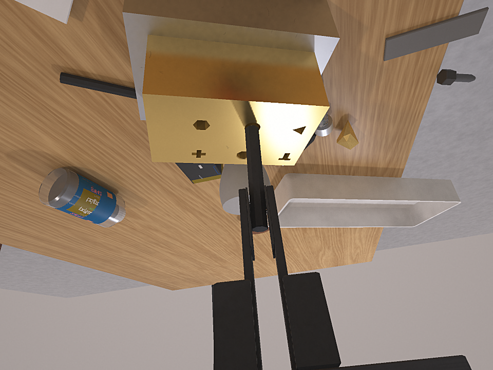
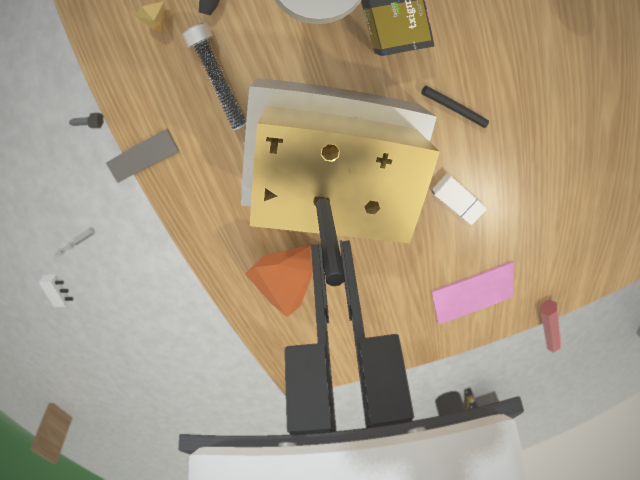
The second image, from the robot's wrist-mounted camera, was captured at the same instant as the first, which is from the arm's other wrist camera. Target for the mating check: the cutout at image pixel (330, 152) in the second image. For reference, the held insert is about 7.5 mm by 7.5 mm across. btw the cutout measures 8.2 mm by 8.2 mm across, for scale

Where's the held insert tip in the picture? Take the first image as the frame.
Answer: (251, 129)

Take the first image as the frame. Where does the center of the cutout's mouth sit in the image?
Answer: (243, 155)

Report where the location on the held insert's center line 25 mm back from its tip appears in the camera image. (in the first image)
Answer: (254, 167)

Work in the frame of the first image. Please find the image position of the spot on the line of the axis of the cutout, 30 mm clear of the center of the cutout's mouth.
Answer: (247, 198)

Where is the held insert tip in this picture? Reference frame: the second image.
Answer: (322, 204)

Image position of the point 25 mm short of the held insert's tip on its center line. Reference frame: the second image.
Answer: (327, 231)

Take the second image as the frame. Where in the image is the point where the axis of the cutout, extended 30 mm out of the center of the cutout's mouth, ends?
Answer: (335, 176)

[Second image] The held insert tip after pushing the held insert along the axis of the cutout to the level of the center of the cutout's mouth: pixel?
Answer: (322, 202)

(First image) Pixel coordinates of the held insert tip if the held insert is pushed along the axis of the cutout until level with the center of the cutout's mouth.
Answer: (251, 126)

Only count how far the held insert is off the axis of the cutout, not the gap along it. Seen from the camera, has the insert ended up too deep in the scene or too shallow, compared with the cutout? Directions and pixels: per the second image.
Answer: Too deep

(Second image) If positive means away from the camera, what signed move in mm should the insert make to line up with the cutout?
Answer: -27.3 mm

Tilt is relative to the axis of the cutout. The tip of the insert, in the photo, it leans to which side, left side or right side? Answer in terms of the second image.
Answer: left

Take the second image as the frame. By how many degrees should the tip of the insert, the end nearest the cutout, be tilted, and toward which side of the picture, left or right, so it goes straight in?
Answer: 2° to the right

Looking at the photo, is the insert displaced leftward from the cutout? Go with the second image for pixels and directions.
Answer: Yes

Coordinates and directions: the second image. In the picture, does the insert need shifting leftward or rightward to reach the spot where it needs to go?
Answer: It needs shifting rightward.

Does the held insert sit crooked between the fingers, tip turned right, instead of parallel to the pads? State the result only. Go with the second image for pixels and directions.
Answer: No

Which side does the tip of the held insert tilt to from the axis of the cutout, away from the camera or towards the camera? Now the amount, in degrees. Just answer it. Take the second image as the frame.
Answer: 2° towards

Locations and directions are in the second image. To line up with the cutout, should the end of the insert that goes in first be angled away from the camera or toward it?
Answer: away
